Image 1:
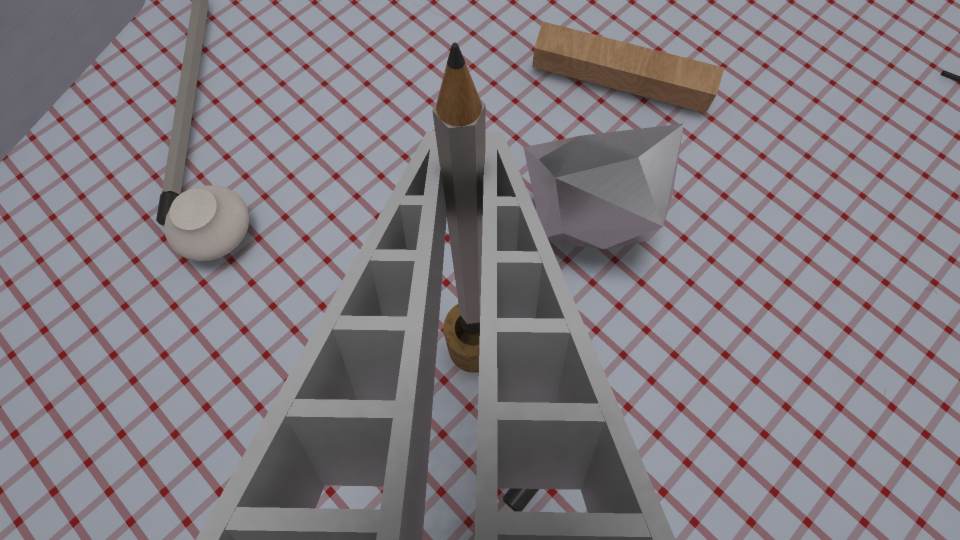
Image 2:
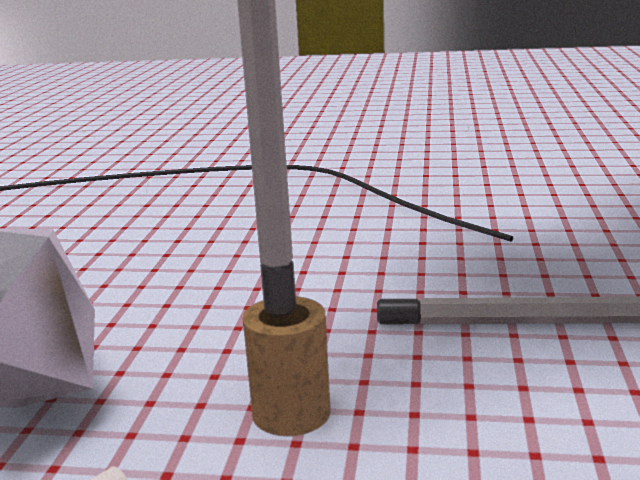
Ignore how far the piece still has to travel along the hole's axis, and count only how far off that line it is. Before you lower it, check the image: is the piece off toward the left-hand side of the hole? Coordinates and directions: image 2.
Yes

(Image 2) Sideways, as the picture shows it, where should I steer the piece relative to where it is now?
Further right
